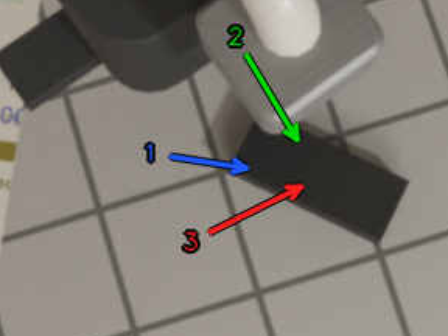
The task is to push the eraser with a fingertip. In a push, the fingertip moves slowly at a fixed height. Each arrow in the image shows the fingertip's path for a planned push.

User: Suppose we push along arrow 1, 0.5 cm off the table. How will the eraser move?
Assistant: It slides along with almost no turn.
